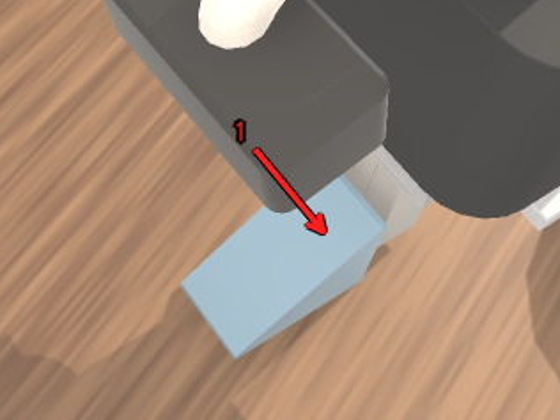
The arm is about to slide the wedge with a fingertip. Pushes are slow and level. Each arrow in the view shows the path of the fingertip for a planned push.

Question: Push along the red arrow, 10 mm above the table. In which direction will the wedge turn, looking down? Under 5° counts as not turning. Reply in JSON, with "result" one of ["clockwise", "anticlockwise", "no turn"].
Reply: {"result": "clockwise"}
